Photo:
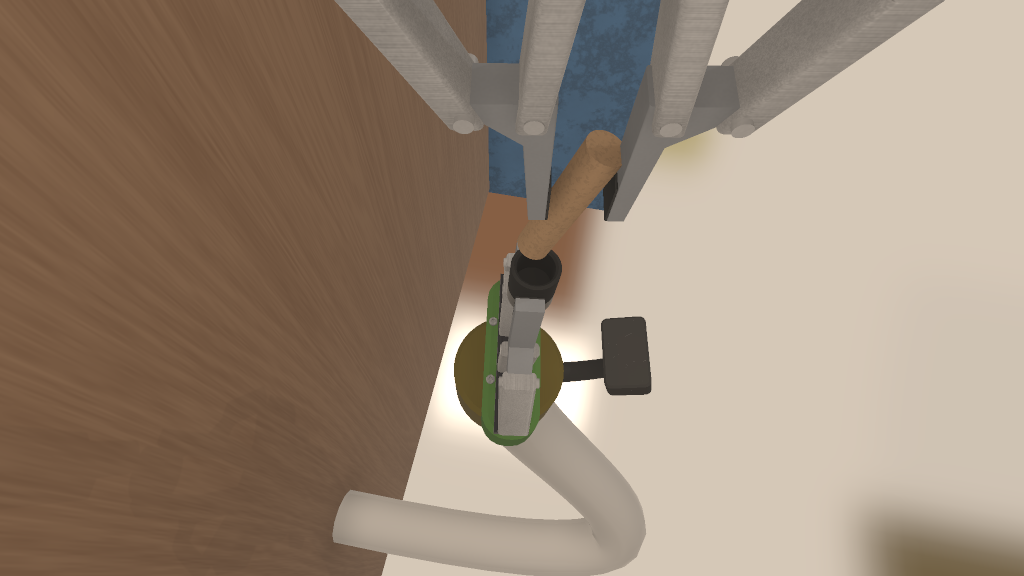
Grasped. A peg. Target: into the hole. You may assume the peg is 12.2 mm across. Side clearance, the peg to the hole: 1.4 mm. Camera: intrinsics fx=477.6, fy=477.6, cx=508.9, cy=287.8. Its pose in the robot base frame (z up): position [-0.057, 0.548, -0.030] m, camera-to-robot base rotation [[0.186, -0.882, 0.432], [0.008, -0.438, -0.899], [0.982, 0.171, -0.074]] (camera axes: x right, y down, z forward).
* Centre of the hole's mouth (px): [536, 266]
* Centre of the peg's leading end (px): [533, 244]
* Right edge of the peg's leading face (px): [548, 250]
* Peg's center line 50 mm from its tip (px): [600, 156]
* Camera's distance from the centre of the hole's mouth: 17.9 cm
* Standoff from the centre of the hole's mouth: 8.2 mm
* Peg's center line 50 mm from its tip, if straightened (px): [553, 149]
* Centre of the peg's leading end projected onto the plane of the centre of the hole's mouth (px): [530, 255]
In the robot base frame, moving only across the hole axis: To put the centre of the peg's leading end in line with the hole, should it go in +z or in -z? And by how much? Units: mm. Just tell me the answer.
+z, 2.9 mm
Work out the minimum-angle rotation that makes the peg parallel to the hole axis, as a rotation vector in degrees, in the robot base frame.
[-15, 0, 2]
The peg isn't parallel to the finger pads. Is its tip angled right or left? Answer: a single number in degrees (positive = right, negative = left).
-19
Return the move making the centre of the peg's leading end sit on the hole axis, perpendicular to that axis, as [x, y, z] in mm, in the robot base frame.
[-3.9, -0.2, 2.9]
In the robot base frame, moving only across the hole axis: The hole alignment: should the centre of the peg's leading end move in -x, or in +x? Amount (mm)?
-x, 3.9 mm
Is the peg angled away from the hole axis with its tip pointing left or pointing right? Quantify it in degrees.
Left, 15°
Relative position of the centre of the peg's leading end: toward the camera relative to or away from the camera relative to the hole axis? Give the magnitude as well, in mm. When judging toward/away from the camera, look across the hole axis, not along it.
Away, 3.8 mm
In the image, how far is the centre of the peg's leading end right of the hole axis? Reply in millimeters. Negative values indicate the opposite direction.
-3.0
